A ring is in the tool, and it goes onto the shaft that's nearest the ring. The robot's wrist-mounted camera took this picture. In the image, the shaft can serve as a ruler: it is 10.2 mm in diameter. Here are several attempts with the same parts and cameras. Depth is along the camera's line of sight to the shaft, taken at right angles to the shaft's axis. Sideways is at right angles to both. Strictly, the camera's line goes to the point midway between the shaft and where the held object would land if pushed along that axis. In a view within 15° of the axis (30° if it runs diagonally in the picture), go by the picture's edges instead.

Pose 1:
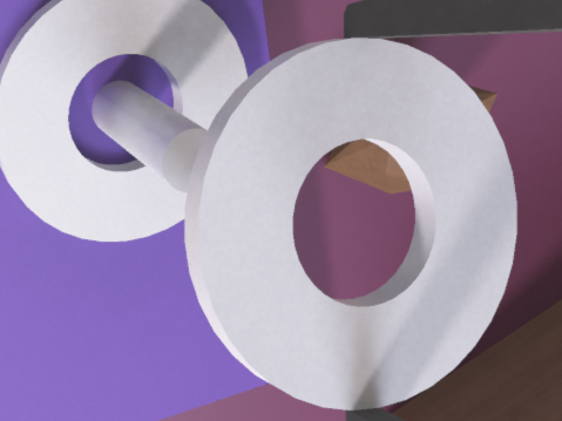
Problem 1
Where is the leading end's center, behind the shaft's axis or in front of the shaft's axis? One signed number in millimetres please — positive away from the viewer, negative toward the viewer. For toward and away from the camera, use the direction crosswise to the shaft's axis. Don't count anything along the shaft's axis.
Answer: 11.8

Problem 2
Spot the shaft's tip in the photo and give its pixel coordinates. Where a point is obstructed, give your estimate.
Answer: (193, 160)

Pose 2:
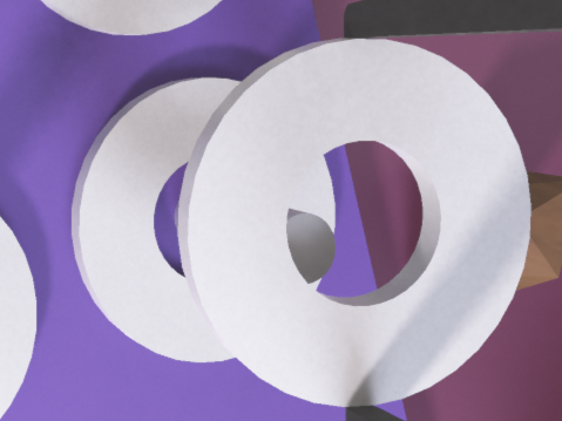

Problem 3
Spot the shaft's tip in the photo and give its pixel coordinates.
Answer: (305, 248)

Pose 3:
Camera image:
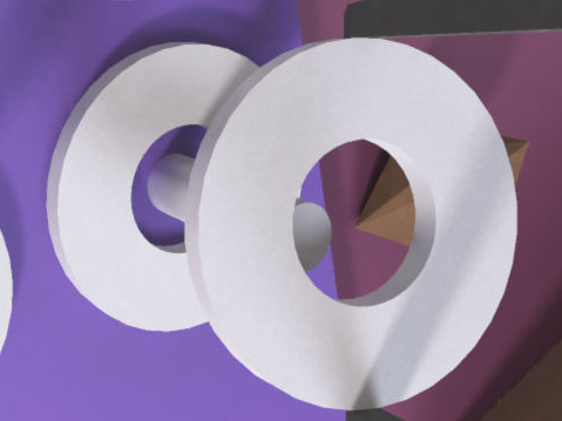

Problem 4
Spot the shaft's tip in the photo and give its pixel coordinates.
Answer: (303, 238)

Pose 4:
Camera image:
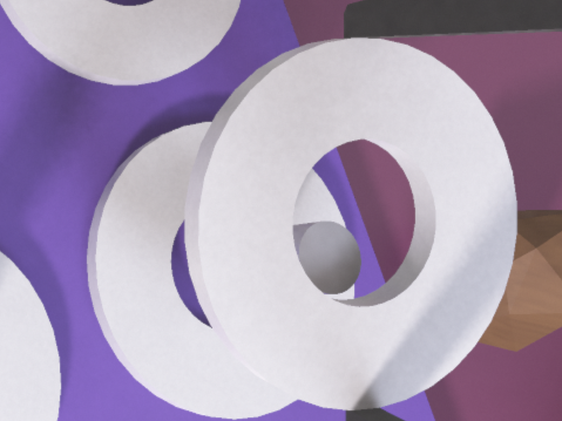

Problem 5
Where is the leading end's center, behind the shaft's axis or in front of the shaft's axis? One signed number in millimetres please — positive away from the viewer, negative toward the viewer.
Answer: -1.6

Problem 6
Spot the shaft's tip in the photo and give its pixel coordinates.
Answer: (330, 257)

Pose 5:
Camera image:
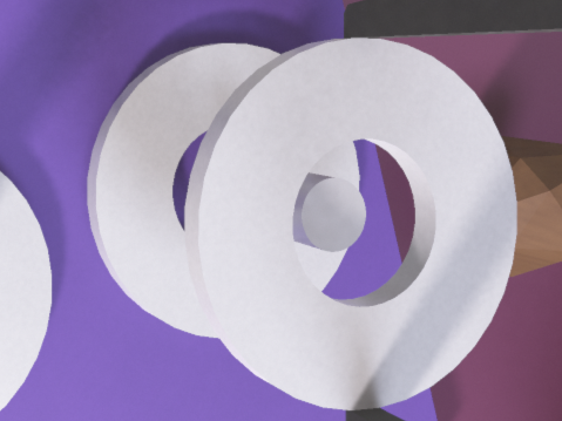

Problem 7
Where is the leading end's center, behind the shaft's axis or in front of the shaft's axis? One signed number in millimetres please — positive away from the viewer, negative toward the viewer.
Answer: 0.0

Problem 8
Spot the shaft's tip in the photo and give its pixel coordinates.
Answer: (334, 214)

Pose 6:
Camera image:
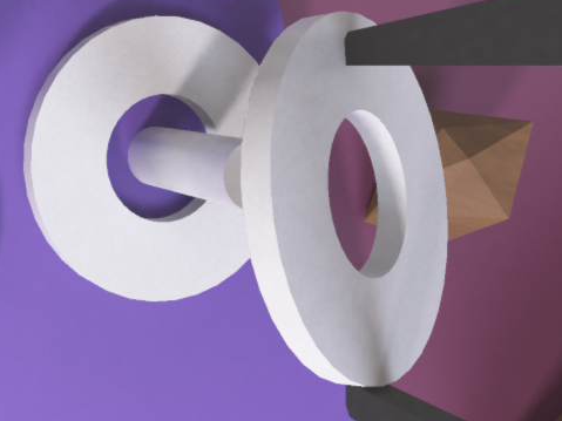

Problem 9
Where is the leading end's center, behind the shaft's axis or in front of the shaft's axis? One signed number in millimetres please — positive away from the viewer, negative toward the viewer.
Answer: 6.3

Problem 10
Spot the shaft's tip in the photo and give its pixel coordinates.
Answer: (254, 175)

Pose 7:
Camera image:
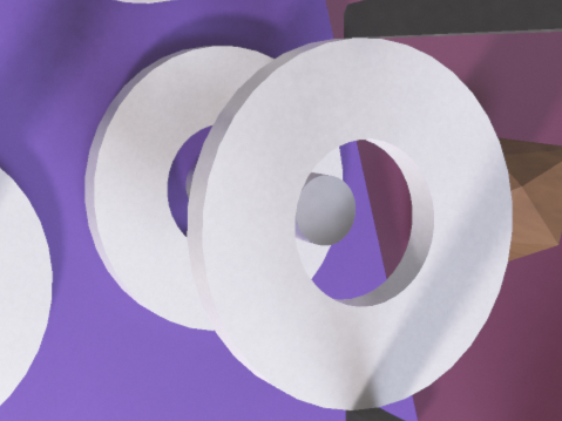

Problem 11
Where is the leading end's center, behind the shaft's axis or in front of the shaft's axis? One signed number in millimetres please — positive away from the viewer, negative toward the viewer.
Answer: -3.3

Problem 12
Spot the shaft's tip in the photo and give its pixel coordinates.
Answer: (326, 210)

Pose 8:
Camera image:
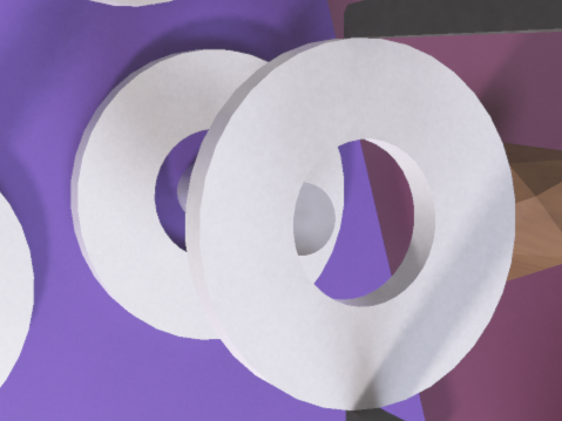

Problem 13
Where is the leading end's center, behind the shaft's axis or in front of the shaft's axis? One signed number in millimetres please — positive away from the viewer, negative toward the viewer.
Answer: 2.6

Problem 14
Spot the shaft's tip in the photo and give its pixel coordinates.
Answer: (303, 219)
